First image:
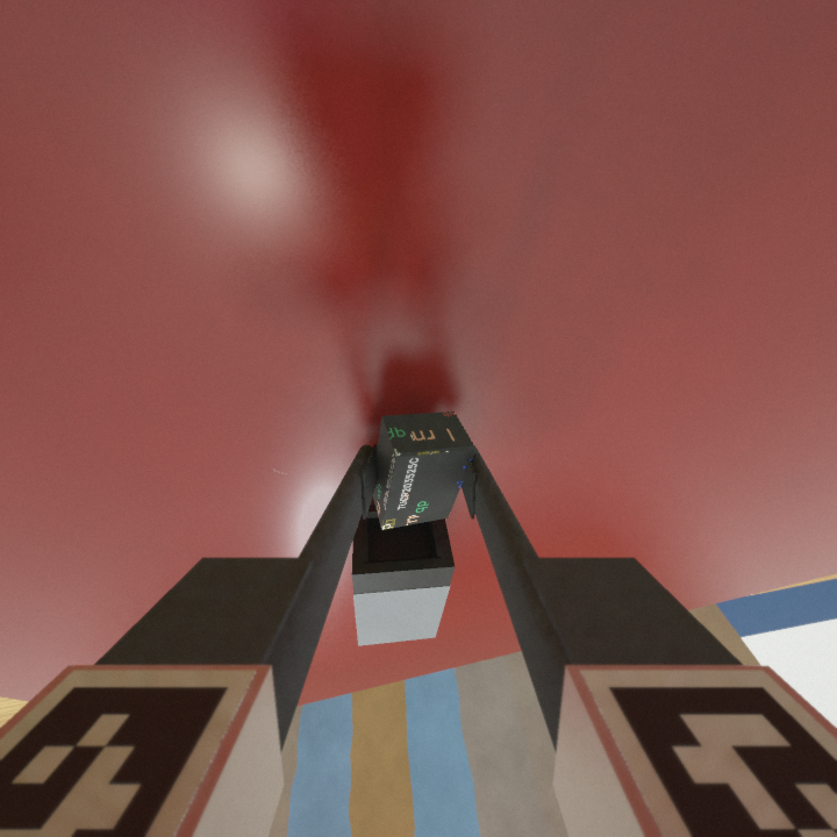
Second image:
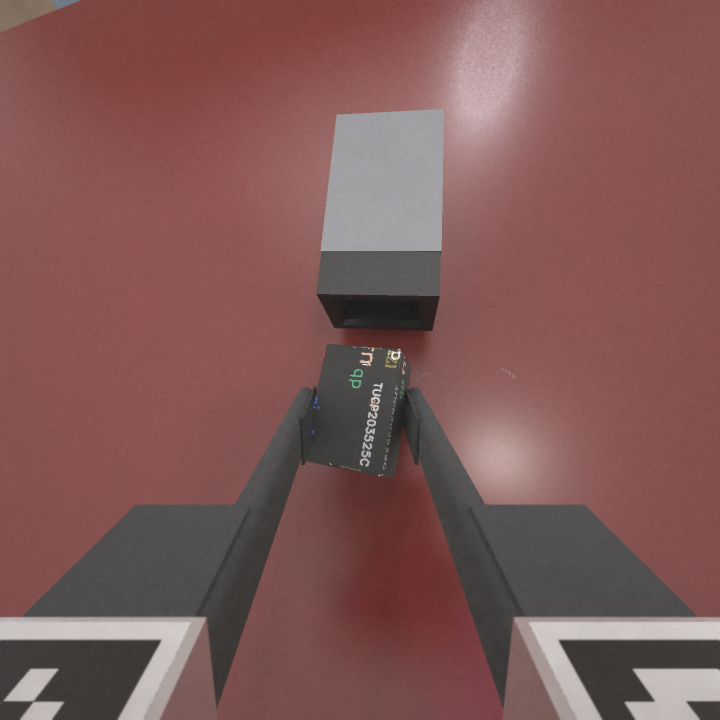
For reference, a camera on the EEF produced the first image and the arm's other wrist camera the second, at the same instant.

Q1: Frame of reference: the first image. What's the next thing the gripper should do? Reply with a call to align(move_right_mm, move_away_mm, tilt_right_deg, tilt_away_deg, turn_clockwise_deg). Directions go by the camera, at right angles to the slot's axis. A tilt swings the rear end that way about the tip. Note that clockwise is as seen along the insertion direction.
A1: align(-1.5, -3.5, -6, 0, 11)
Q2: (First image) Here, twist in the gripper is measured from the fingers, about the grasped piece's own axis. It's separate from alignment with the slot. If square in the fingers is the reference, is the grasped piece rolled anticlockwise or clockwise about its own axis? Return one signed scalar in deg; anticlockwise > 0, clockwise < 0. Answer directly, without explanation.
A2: 18
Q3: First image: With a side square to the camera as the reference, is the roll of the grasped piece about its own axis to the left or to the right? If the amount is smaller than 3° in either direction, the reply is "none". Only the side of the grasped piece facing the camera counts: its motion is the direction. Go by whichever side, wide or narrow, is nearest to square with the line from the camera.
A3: Right
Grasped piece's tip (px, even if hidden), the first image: (408, 504)
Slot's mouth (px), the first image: (401, 533)
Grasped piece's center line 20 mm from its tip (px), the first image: (421, 459)
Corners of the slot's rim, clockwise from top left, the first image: (367, 515), (430, 512), (437, 553), (367, 558)
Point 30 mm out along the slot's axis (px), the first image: (406, 468)
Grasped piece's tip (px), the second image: (370, 354)
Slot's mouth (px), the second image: (379, 314)
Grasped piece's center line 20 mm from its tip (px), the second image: (357, 427)
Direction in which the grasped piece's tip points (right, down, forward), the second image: [0.18, -0.95, 0.26]
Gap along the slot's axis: 10.5 mm
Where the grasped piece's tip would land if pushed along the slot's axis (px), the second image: (373, 318)
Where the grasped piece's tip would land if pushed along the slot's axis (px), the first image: (406, 524)
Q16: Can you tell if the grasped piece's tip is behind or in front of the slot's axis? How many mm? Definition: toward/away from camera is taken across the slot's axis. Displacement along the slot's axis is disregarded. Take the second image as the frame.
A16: 3.4 mm behind
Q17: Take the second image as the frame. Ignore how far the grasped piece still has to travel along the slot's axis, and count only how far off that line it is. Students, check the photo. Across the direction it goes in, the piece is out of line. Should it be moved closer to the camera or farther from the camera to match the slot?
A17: Closer
